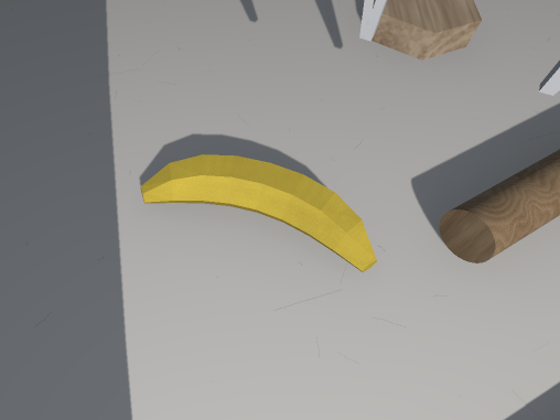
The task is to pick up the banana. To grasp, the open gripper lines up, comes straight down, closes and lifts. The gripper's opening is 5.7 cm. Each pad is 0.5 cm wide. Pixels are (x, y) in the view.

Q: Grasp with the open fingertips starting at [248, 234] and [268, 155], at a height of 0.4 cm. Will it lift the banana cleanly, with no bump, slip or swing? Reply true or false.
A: true
